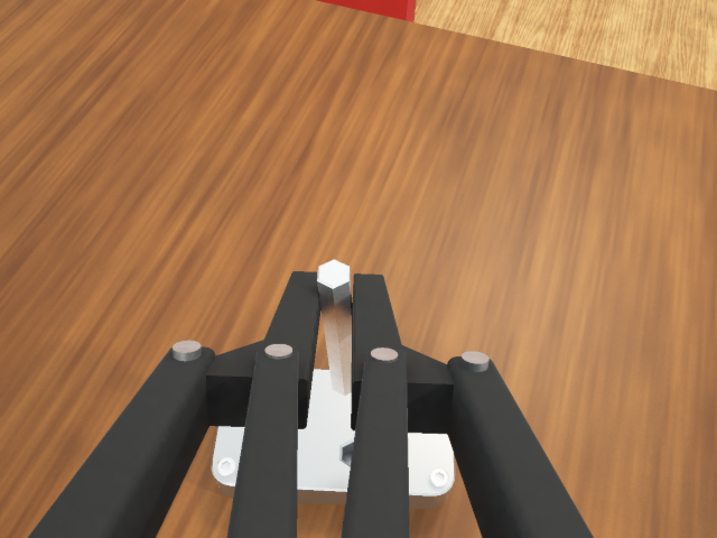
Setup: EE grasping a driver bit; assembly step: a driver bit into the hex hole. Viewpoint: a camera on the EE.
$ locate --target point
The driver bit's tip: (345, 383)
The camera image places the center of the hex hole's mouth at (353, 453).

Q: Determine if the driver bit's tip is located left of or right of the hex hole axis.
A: left

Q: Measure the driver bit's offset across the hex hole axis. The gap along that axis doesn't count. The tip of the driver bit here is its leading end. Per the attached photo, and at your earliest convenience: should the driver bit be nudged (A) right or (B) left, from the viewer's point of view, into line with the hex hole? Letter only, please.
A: A

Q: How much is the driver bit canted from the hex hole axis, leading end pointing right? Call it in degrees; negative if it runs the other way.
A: 3.2

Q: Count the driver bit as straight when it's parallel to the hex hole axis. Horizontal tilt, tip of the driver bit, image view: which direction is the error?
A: Right

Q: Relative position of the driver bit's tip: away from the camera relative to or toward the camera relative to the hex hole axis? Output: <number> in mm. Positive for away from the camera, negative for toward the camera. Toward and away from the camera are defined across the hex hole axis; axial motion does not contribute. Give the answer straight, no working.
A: 2.3

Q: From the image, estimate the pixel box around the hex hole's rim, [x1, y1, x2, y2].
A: [341, 441, 364, 464]

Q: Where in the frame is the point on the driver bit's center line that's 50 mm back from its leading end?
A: (333, 278)

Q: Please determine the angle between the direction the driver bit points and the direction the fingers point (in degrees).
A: 56.2 deg

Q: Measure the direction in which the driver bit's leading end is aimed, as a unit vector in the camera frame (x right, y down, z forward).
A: [0.03, 0.59, 0.81]

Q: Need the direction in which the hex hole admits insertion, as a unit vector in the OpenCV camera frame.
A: [-0.02, 0.58, 0.81]

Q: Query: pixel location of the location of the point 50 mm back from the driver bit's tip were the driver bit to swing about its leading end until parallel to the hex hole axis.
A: (346, 279)

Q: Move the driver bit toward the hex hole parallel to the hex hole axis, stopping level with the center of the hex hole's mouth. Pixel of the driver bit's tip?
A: (343, 445)
